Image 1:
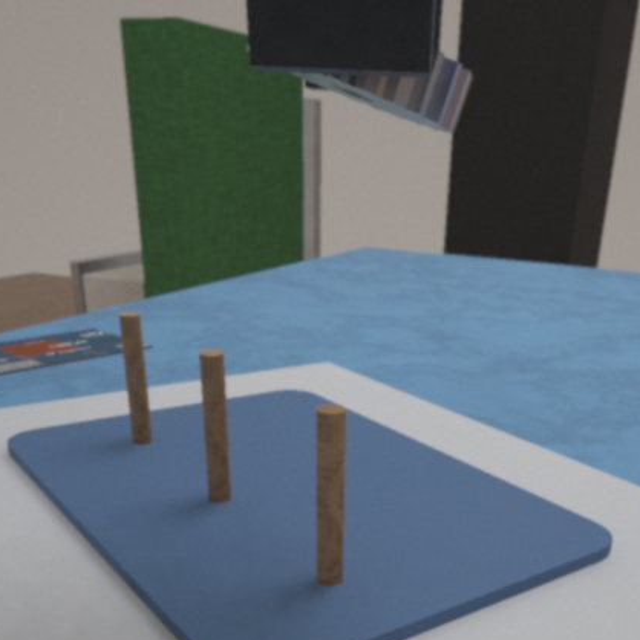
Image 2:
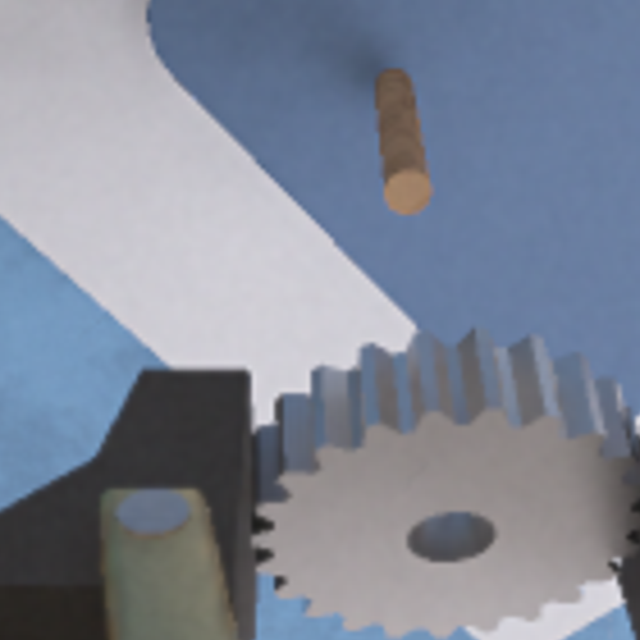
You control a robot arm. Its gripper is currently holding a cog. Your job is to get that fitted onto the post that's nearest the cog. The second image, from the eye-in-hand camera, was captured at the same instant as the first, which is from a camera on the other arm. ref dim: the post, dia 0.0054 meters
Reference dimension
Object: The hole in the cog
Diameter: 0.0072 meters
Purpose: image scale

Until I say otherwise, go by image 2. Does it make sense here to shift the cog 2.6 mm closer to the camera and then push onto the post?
Not yet. Tilt the cog's tail end 17.0 deg closer to the camera, pivoting on its leading end. Then make that move, and guide it straight on.
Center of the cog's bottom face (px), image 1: (352, 93)
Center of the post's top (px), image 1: (331, 409)
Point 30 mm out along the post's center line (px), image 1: (333, 229)
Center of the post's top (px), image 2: (408, 192)
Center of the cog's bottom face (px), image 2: (441, 460)
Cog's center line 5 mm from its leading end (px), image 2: (447, 509)
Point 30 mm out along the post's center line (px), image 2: (425, 322)
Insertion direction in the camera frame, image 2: [0.00, -0.58, 0.81]
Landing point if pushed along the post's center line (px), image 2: (408, 213)
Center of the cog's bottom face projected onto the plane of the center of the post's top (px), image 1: (345, 409)
